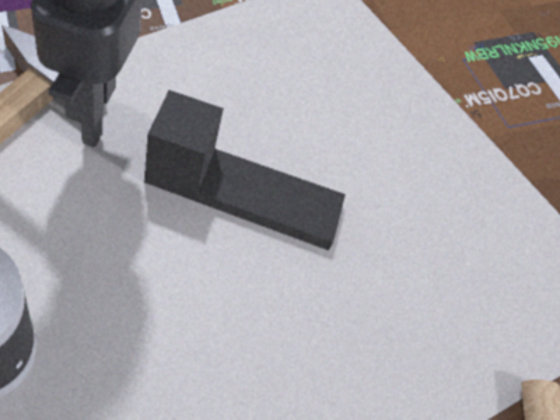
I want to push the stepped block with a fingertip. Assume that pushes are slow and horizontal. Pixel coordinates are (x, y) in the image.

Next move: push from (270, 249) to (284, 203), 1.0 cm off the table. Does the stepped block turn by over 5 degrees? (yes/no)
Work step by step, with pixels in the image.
In the image, it goes mostly up.
The center of mass is at (212, 164). Projected to the push's height, it's at (210, 173).
The push's line passes right of the center of mass.
Pushing up, right of the center of mass, turns it counterclockwise.
Answer: yes
